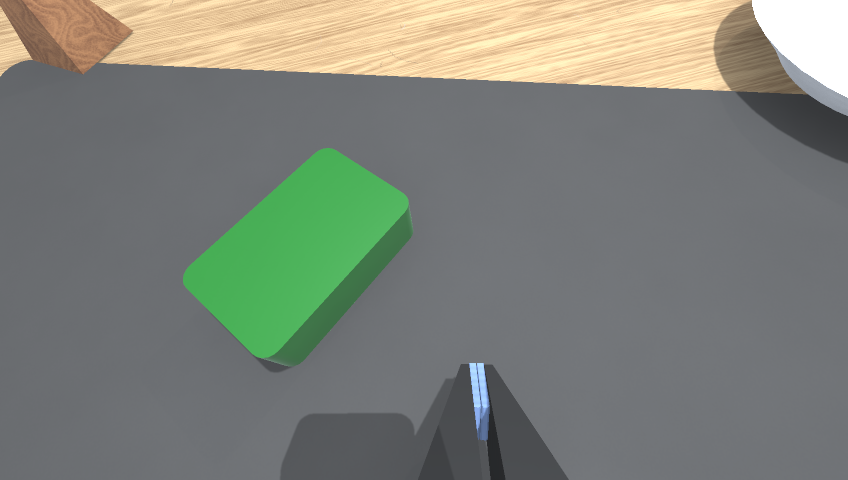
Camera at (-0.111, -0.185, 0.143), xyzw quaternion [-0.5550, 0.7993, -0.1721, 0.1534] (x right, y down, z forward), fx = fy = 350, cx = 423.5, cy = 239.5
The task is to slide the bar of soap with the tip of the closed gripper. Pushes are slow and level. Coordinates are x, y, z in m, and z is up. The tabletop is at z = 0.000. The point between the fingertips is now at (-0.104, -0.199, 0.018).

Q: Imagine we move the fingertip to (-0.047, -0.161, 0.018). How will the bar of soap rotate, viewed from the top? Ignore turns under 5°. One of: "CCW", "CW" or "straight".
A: straight
